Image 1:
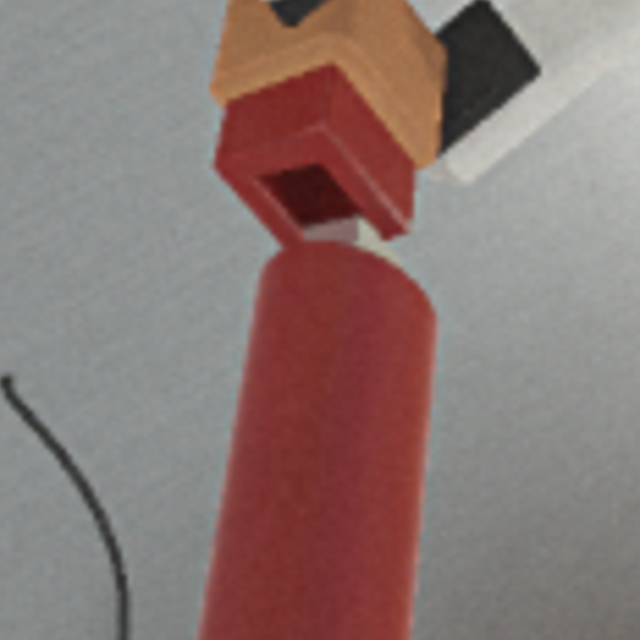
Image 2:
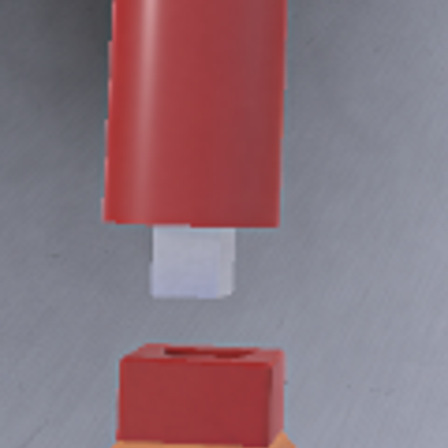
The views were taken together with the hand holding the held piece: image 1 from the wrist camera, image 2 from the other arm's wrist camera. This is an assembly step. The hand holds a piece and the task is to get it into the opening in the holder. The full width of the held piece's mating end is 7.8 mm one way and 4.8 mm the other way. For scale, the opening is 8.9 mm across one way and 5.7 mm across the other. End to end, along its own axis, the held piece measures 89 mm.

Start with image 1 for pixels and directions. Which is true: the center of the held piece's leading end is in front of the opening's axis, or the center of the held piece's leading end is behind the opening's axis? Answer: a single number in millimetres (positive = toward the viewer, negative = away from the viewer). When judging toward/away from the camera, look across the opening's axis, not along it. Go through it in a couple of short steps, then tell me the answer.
Image 1: tip at [356, 246], opening at [312, 201]
Image 2: tip at [188, 295], opening at [205, 352]
Let g be the gap along the axis, d the offset away from image 1's camera, and s the offset to the right in image 1
s ≈ 4.0 mm
In image 1 it looks 3.1 mm out along the axis: 0.73 g + 0.69 d - 0.01 s = 3.1
In image 2 it looks 5.3 mm out along the axis: 0.99 g + 0.09 d - 0.09 s = 5.3
Solving: g = 5.9 mm, d = -1.7 mm
Answer: 1.7

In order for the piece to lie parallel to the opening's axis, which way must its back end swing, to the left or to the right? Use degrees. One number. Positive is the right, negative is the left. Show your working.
Tip at [356, 246]
30 mm back along its center line: [316, 560]
If it were straight, that would be at [316, 560]
The difference has a component of 0.0 px to the left
At about 14.36 px/mm, that's 0.0 / 14.36 = 0.0 mm
Its back end leans asin(0.0 / 30) = 0° that way
Answer: 0

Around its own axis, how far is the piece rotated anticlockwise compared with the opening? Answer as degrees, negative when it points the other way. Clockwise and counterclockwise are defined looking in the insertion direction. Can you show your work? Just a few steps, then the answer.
Across its tip, its midline runs from [331, 256] to [381, 237]
Matched to the opening, that would run from [331, 255] to [382, 238]
So it's rolled about 2° anticlockwise
Answer: 2
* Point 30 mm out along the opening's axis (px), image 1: [267, 499]
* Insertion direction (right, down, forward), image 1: [0.01, -0.67, 0.75]
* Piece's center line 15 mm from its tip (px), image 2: [195, 135]
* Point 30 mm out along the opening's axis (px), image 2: [218, 42]
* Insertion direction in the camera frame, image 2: [-0.03, 1.00, -0.08]
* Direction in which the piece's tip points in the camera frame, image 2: [-0.03, 1.00, -0.08]
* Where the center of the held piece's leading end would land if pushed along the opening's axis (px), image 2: [185, 357]
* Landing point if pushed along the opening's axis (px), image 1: [363, 195]

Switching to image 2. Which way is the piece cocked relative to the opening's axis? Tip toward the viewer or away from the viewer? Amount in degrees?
0°
